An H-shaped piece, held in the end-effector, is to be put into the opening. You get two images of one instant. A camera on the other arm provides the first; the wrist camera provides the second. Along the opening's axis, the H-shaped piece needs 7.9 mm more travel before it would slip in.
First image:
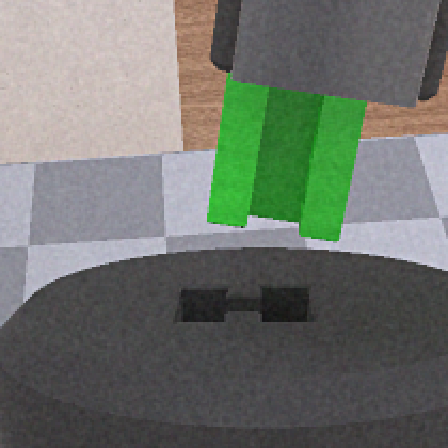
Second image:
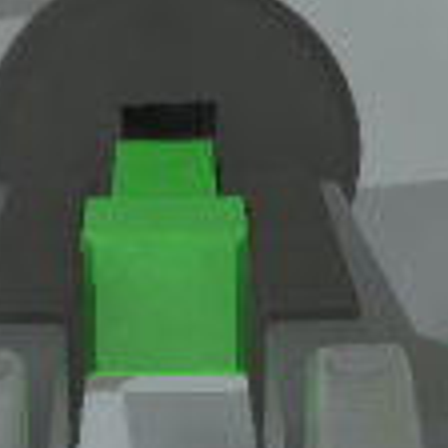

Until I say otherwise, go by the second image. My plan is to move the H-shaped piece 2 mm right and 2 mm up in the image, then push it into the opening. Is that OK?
Not yet. Swing the H-shaped piece's tail end 7° right and 9° up in the image, pivoting on its tip. Then make that move, and guide it straight in.

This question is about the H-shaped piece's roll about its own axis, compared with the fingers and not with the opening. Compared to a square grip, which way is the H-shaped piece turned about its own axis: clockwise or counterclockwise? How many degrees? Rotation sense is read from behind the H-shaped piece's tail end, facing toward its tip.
0°
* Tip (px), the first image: (273, 211)
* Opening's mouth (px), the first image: (243, 302)
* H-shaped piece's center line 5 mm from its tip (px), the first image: (283, 149)
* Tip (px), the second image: (164, 184)
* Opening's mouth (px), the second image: (171, 151)
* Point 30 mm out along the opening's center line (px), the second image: (216, 199)
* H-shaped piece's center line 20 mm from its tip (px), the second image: (165, 253)
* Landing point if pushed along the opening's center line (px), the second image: (155, 172)
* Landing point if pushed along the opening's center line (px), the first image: (272, 308)

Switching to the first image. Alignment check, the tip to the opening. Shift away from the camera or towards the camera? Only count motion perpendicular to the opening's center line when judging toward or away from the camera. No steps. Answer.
Away
